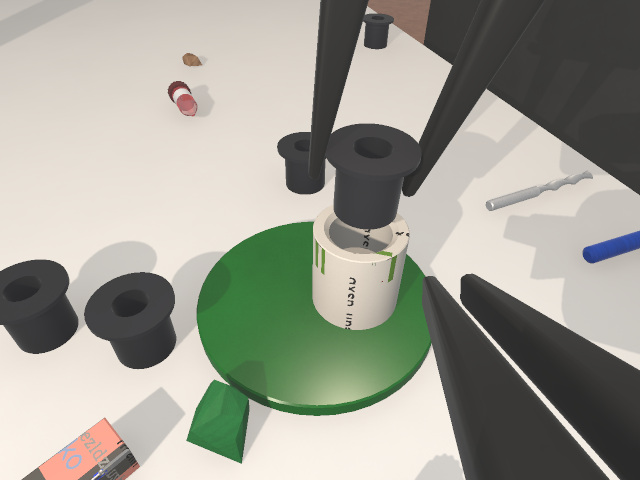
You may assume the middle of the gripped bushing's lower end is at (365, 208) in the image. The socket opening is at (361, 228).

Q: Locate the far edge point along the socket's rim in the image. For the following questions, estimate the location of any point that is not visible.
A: (363, 208)

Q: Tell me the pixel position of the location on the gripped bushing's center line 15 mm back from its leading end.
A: (369, 175)

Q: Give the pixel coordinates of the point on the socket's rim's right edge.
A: (393, 231)

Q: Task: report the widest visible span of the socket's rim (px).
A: 65

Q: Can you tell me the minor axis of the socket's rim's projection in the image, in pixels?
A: 41

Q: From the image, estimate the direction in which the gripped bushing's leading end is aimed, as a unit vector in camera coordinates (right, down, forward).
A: [-0.03, 0.72, 0.69]

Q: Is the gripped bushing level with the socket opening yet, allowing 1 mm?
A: No

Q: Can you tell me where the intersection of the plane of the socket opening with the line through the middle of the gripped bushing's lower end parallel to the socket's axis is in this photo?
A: (363, 226)

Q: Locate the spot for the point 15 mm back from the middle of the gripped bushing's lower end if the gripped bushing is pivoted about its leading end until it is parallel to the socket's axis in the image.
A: (368, 174)

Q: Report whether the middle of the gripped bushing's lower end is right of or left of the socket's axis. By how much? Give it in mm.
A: 1 mm right

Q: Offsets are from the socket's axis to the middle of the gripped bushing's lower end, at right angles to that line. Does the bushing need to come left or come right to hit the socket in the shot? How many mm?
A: Left, 1 mm

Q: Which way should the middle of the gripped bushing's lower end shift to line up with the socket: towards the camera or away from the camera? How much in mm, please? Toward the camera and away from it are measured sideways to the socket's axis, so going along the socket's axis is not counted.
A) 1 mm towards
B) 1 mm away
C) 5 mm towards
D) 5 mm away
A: A

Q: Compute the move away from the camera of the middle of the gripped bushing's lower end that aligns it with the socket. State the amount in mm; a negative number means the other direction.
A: -1

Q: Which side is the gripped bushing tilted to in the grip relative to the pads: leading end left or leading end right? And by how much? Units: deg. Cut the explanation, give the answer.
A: 12° right
